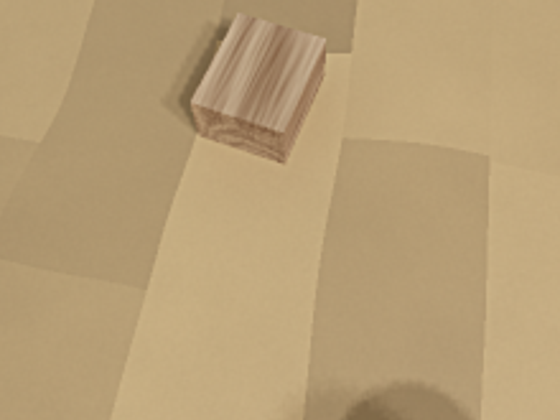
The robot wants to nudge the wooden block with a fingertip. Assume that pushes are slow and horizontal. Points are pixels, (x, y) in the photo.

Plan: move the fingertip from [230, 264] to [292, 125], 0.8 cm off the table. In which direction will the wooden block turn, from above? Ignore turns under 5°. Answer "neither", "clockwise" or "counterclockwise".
counterclockwise
